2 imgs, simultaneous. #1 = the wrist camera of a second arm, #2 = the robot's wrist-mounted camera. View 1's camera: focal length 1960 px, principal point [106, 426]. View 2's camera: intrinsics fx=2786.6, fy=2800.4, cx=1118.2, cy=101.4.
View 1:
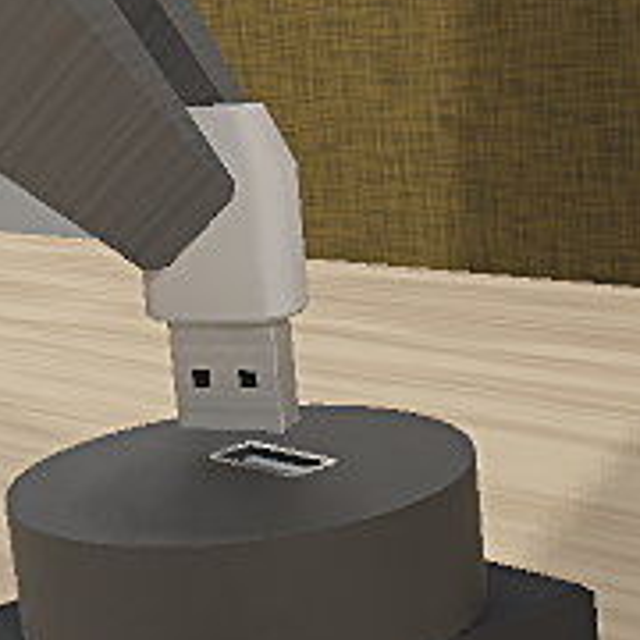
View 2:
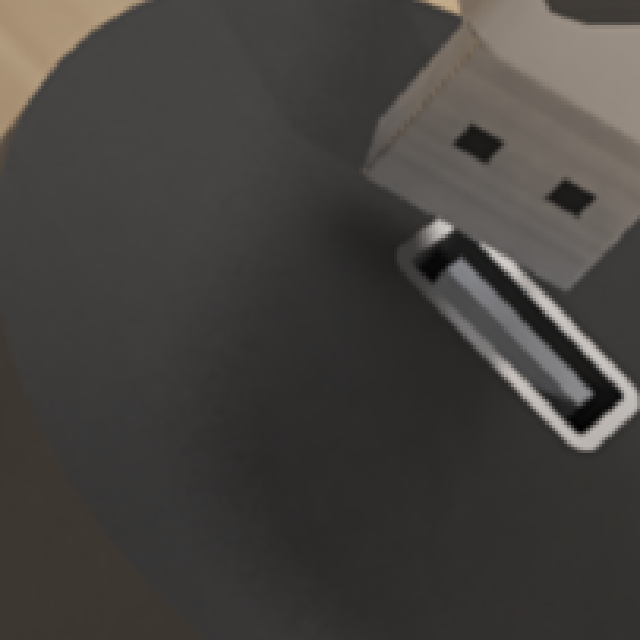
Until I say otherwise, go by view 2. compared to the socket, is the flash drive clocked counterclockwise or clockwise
counterclockwise
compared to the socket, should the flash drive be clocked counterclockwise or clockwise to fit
clockwise
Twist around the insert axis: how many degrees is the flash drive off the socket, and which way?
25°, counterclockwise
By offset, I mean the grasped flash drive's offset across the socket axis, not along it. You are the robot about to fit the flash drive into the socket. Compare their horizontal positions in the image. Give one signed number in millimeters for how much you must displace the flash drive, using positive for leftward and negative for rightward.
-5.8 mm
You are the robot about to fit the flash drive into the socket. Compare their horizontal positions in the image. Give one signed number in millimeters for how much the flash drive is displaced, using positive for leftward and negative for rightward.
+5.8 mm
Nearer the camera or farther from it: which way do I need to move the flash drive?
Nearer the camera.
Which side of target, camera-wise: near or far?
Far.
